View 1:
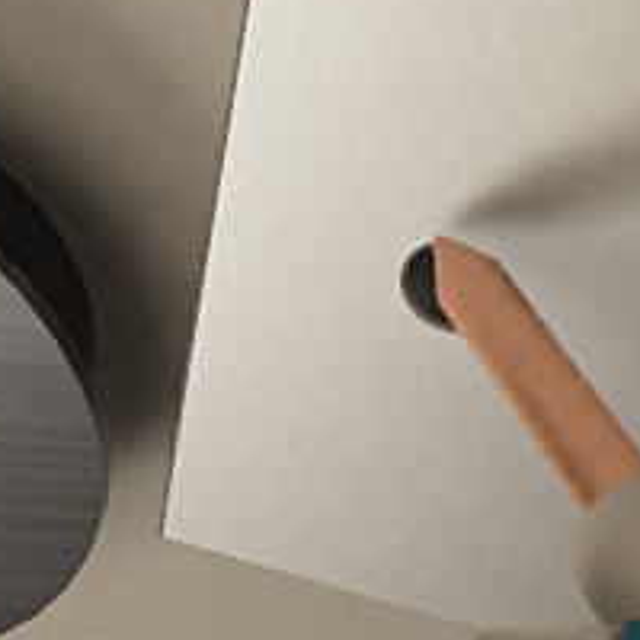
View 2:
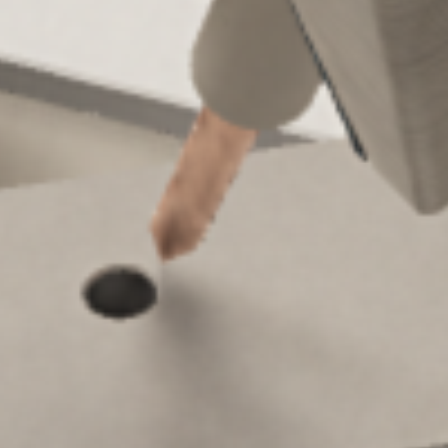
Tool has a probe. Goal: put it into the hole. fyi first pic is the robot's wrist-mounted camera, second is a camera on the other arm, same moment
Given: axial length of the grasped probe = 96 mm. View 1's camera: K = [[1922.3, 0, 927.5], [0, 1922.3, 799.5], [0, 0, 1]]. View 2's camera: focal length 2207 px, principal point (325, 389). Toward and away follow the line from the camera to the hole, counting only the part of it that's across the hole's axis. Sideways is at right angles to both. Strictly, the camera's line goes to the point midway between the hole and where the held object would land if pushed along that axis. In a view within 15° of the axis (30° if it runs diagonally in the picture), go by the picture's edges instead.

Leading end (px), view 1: (438, 238)
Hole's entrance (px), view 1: (452, 288)
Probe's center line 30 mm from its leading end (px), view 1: (605, 473)
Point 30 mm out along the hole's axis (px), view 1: (365, 546)
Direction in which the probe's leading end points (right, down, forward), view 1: [-0.47, -0.62, 0.62]
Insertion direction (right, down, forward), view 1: [-0.01, -0.69, 0.73]
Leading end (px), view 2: (163, 259)
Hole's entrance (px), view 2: (121, 291)
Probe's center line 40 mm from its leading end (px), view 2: (262, 54)
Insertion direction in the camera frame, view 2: [0.00, 0.68, 0.73]
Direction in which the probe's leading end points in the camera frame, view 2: [-0.25, 0.32, 0.92]
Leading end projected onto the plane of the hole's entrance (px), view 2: (163, 271)
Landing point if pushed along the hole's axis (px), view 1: (442, 228)
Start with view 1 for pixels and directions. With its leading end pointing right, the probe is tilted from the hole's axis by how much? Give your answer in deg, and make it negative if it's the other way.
-25
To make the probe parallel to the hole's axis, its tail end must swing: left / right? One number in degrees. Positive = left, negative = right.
25
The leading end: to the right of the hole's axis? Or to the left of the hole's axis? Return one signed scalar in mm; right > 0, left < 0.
-1.9
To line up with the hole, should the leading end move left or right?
Right
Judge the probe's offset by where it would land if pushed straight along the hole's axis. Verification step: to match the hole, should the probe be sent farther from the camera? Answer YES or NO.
YES
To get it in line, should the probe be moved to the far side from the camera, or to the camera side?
To the far side from the camera, 4.0 mm.
